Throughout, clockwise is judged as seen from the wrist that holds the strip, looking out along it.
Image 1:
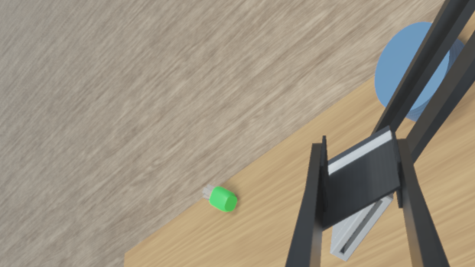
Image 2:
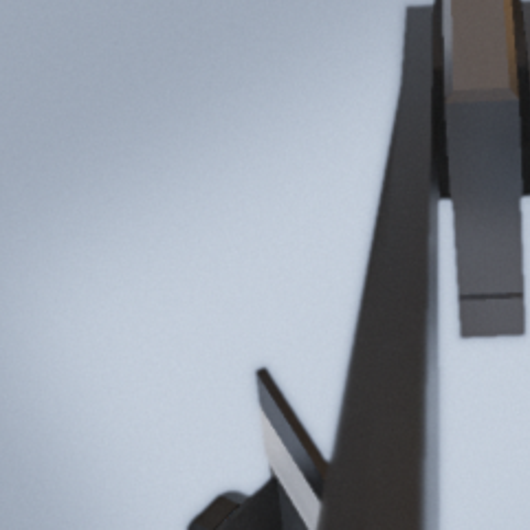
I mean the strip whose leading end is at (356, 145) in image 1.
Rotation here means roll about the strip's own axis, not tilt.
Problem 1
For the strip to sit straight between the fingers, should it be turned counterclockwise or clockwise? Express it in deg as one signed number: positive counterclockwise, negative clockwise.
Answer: -29
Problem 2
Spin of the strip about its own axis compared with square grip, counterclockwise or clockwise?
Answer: counterclockwise
